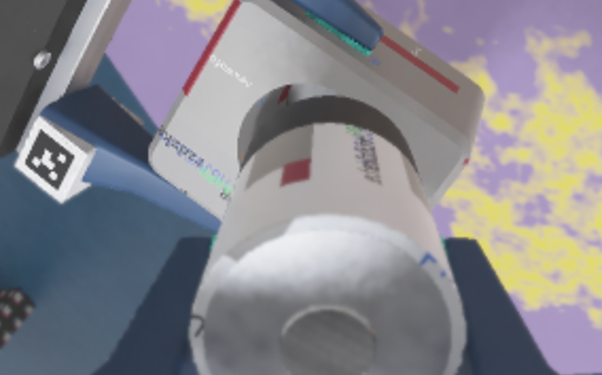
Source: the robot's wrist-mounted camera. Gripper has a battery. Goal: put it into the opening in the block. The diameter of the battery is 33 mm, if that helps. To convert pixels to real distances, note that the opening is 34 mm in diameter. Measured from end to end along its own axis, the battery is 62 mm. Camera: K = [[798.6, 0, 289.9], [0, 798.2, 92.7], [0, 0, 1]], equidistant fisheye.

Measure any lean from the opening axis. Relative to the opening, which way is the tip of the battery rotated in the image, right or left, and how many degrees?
Left, 14 degrees

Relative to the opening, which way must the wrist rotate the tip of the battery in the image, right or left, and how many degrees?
Right, 14 degrees

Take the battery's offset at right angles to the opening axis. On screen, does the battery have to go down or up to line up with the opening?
Down

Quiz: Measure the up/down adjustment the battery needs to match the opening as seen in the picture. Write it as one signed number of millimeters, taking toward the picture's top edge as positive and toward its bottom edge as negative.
-5.2 mm

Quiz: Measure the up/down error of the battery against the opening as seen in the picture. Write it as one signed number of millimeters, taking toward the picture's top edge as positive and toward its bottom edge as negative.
+5.2 mm

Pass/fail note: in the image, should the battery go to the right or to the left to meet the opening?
To the left
